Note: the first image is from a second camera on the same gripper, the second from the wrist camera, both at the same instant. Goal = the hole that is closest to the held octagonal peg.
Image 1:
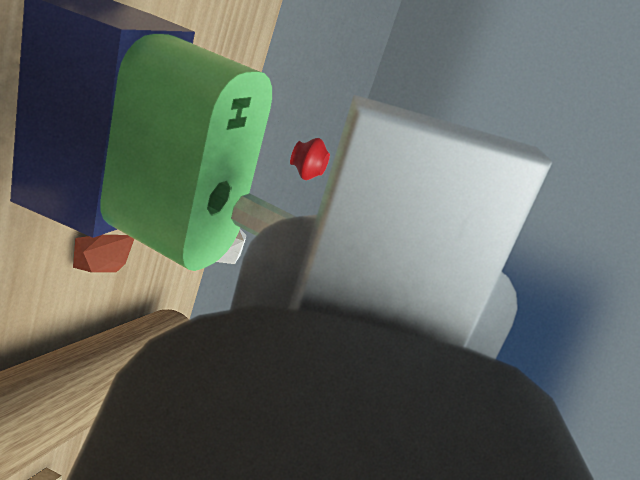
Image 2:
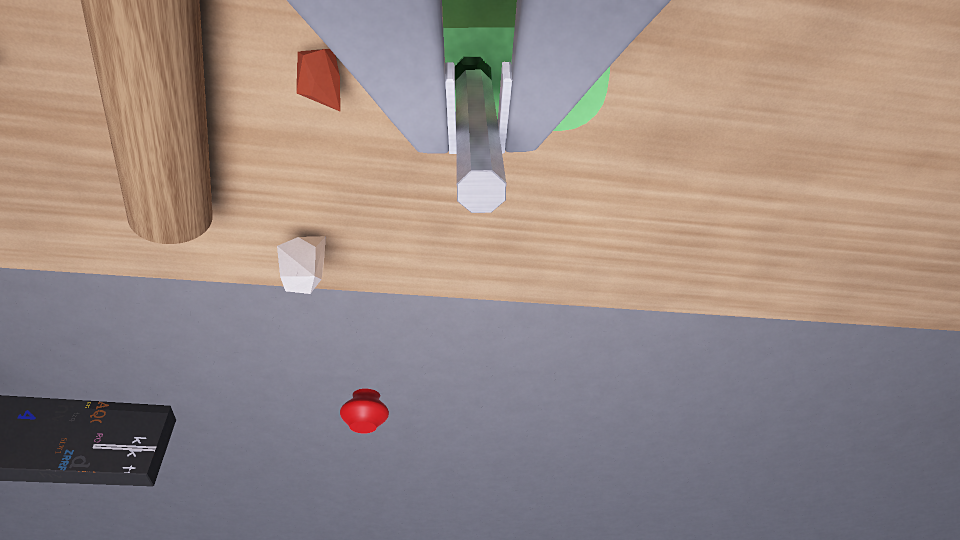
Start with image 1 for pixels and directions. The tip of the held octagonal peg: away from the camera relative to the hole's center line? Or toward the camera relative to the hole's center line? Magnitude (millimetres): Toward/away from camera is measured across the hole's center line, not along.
toward, 0.2 mm

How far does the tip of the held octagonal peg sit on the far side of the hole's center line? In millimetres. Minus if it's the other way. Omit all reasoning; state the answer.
-0.2

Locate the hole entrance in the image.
(219, 198)

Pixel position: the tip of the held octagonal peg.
(241, 208)

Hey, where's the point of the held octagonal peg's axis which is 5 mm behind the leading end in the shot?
(257, 216)

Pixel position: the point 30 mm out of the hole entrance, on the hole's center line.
(317, 248)

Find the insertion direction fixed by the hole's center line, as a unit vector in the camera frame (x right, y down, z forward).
[-0.84, -0.42, 0.33]

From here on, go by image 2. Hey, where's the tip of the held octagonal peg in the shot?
(473, 87)

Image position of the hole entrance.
(471, 76)

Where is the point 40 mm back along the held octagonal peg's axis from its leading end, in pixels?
(480, 174)

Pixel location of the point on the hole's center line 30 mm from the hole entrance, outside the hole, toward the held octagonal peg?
(476, 131)

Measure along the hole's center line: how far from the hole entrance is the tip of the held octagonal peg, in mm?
7.0 mm

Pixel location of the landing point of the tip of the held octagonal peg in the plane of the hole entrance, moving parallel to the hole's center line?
(472, 76)

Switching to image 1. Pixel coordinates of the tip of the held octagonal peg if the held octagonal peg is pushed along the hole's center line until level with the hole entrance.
(219, 197)

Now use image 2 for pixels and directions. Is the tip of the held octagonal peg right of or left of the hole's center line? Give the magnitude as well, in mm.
right, 0.2 mm
